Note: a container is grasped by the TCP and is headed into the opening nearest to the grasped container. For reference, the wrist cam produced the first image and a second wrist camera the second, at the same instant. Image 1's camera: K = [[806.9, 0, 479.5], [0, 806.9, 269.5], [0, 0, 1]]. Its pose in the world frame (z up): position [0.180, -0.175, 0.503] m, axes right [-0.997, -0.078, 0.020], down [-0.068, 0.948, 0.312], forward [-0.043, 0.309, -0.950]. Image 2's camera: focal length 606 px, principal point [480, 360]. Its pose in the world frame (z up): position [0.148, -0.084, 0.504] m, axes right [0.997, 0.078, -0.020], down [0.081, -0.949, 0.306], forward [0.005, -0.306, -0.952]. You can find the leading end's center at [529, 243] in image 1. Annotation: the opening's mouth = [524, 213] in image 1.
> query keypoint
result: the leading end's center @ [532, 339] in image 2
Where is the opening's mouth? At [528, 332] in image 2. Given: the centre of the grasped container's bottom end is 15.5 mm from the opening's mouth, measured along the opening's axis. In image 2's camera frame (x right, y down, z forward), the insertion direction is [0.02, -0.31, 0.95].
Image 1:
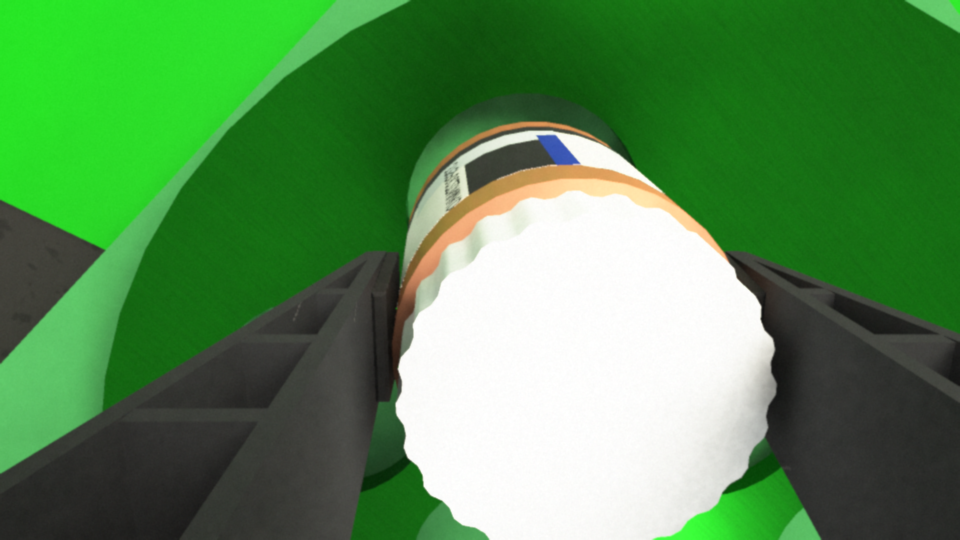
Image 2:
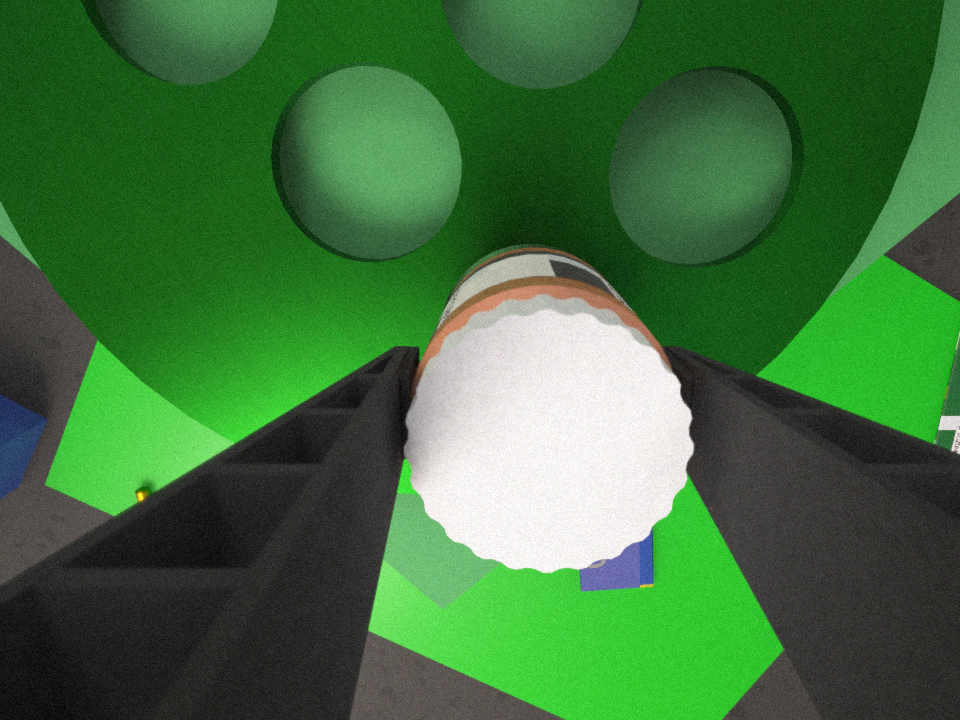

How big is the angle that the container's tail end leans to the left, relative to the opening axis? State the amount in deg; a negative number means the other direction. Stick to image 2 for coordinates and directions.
1.4
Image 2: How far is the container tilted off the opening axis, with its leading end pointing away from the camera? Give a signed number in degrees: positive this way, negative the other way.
0.6
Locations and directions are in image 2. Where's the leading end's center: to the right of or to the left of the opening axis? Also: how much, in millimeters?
right, 0.5 mm
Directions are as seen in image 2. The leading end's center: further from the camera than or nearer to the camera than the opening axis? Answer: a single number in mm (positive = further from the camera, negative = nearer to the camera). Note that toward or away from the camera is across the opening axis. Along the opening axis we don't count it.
-2.4
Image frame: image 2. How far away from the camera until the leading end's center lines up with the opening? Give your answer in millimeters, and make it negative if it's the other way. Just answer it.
2.4
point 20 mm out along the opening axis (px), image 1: [531, 237]
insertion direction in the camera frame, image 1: [-0.02, -0.31, 0.95]
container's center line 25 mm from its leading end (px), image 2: [535, 367]
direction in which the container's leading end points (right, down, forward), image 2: [0.05, -0.30, 0.95]
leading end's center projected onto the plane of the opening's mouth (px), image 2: [529, 325]
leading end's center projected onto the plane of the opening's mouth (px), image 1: [524, 224]
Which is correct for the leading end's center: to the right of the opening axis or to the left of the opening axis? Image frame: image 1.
left
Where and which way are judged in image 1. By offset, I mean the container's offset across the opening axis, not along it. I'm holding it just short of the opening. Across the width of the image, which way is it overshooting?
To the left.
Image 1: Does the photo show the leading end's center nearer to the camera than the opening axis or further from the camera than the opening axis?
further
